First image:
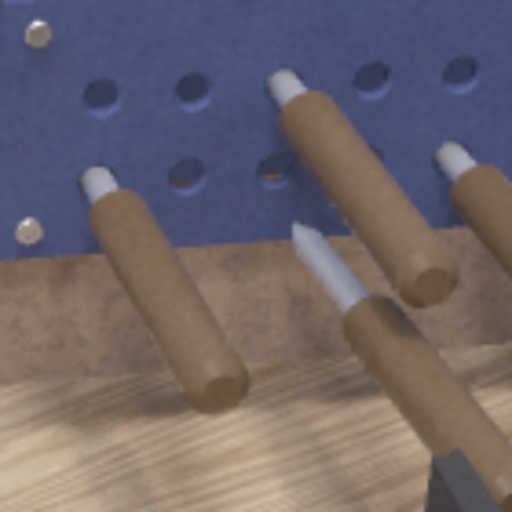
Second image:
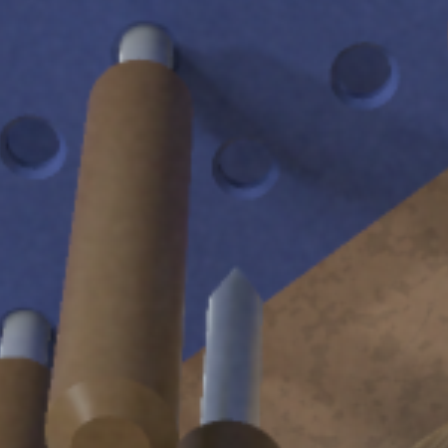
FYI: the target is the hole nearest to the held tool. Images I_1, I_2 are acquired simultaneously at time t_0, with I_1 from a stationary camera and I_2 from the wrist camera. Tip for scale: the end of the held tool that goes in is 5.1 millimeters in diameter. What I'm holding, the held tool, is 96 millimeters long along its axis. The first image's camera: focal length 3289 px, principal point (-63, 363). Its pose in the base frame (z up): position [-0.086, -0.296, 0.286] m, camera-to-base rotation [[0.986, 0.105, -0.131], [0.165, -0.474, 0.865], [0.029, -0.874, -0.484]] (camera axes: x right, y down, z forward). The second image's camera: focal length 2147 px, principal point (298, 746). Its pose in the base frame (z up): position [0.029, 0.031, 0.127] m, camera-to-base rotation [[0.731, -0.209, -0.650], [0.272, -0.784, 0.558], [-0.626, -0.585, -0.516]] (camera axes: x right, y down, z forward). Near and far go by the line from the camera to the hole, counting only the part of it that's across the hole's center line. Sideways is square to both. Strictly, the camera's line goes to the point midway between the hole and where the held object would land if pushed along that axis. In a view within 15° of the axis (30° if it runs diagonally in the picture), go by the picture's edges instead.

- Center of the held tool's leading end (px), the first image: (293, 224)
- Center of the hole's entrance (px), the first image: (276, 170)
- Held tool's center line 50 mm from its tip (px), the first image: (401, 361)
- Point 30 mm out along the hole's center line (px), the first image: (334, 252)
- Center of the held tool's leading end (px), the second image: (237, 270)
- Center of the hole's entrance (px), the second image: (245, 167)
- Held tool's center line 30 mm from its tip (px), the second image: (229, 427)
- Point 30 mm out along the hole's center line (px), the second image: (245, 314)
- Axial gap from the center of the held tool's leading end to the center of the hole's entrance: 16.8 mm
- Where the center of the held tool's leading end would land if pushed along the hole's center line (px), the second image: (237, 191)
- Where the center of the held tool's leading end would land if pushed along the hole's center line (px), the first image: (262, 179)

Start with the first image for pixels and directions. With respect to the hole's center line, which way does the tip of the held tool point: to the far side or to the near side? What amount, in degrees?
Far side, 1.5°

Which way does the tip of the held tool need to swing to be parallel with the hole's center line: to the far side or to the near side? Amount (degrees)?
Near side, 1.5°

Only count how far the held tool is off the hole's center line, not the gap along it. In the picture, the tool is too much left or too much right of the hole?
Too much left

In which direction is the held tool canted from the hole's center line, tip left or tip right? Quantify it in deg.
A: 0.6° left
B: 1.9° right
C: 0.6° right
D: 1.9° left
D

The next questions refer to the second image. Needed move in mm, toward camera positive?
2.6 mm

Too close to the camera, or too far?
Too far.
